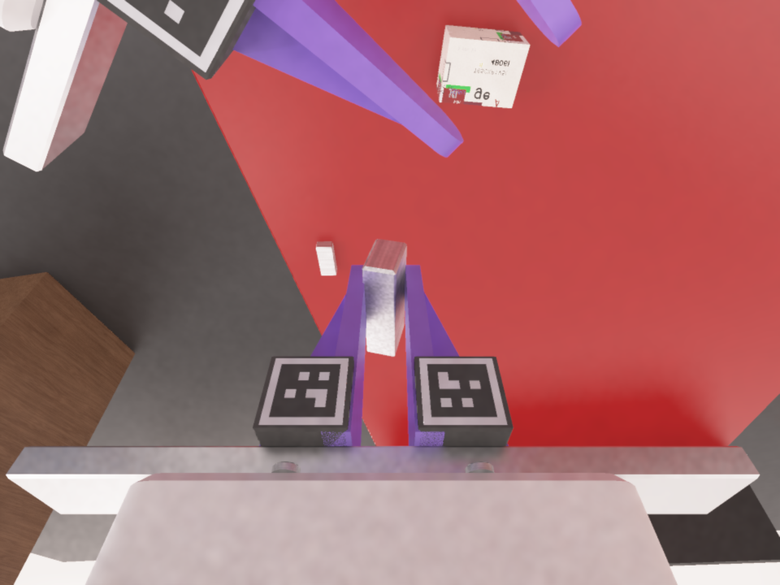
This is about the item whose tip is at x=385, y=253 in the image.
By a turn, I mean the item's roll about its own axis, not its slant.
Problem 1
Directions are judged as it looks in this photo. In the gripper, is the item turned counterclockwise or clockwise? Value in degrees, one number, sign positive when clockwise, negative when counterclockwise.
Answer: 14

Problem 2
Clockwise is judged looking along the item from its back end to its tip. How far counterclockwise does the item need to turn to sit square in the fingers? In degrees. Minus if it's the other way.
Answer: -14

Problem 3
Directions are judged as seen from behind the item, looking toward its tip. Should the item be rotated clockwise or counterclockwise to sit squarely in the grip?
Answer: clockwise

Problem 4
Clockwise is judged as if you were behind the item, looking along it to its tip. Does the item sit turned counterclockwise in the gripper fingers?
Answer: yes
